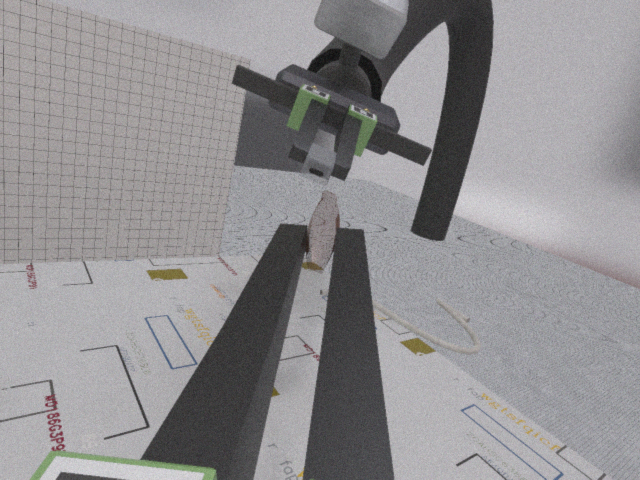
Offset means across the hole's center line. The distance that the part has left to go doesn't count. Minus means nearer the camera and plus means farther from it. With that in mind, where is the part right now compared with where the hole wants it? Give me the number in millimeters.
-3 mm
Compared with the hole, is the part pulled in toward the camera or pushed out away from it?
Pulled in
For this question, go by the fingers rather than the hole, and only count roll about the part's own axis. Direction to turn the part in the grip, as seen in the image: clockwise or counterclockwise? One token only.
counterclockwise
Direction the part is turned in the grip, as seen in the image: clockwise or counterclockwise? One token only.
clockwise
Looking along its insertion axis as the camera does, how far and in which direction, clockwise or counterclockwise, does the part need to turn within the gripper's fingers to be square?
It needs to turn 21° counterclockwise in the fingers.
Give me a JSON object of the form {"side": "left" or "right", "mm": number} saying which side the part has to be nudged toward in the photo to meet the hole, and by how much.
{"side": "left", "mm": 7}
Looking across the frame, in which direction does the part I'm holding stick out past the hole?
To the right.
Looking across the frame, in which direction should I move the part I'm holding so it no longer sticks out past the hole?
To the left.
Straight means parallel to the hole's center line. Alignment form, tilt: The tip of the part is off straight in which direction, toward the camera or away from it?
The tip is off straight by 2° toward the camera.
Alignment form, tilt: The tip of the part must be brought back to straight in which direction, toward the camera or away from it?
The tip must be brought back 2° away from the camera.
